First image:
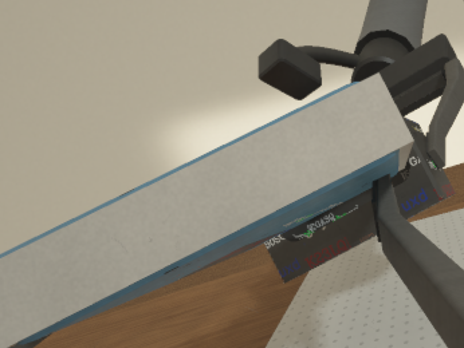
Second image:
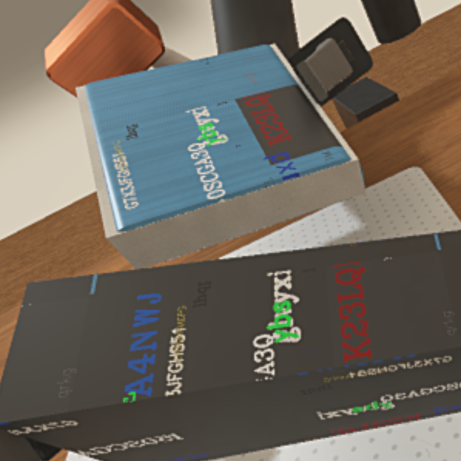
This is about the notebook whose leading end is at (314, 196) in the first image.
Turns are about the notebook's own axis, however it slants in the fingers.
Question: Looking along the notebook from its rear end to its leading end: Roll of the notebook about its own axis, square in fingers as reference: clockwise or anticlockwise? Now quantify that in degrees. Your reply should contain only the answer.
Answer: Anticlockwise, 20.5 degrees

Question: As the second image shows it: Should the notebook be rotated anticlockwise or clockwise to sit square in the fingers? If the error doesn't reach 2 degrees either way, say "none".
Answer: Anticlockwise

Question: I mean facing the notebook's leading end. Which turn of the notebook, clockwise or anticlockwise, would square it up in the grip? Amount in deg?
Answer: Anticlockwise, 20.5 degrees
